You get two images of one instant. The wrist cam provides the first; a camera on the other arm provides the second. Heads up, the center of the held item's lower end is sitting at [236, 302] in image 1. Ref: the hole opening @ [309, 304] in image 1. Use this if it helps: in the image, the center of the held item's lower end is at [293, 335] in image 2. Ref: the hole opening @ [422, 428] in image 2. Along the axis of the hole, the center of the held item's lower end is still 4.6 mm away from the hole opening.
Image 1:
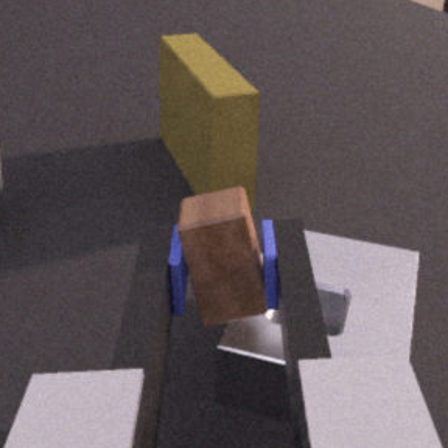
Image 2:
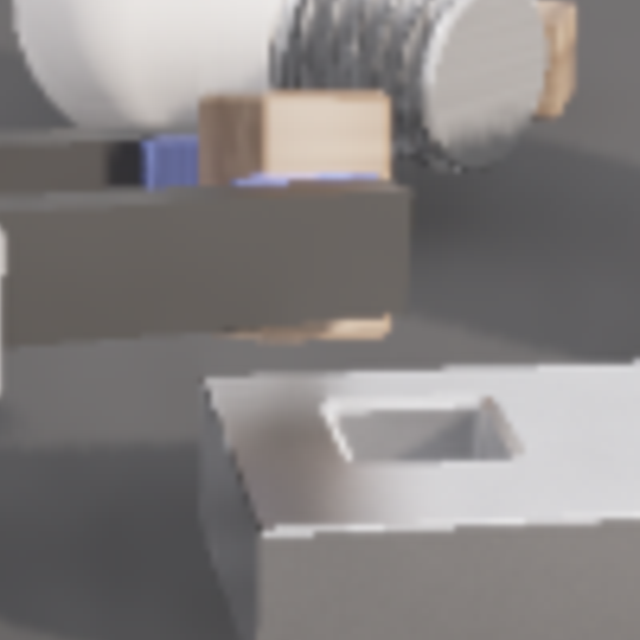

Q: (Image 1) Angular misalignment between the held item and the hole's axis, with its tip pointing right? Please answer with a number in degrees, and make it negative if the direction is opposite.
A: 15.1
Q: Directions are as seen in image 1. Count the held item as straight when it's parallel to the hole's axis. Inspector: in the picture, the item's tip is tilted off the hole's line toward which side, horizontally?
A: Right
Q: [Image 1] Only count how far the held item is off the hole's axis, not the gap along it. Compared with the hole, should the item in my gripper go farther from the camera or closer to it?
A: It should go farther from the camera.
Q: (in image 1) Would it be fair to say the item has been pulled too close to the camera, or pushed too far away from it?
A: pulled
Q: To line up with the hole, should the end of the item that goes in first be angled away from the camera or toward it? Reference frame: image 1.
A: away
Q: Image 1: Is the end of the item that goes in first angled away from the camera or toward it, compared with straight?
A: toward
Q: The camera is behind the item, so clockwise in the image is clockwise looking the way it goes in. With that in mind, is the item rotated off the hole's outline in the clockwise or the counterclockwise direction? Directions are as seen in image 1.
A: It's rotated off in the counterclockwise direction.
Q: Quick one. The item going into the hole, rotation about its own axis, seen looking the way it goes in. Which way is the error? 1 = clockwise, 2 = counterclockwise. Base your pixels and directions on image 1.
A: 2
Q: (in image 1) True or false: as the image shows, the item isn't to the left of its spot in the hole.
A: False
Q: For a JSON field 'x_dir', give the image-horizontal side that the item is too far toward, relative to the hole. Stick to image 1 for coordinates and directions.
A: left
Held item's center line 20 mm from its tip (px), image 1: [215, 221]
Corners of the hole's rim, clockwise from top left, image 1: [284, 278], [347, 291], [337, 334], [268, 318]
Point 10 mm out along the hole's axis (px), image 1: [312, 268]
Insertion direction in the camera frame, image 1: [-0.04, 0.94, 0.33]
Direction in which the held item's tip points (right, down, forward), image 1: [0.22, 0.95, 0.24]
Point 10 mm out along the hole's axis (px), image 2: [426, 330]
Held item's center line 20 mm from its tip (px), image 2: [293, 132]
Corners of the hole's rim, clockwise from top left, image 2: [330, 402], [483, 397], [518, 455], [358, 461]
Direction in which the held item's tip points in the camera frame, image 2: [0.00, 0.99, 0.13]
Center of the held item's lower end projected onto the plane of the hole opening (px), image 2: [292, 378]
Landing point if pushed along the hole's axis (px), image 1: [235, 319]
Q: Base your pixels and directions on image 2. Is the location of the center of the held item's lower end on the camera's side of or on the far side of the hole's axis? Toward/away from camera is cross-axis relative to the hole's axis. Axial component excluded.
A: Far side
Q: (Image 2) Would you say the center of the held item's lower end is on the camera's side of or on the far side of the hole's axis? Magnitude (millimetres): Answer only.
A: Far side, 12 mm
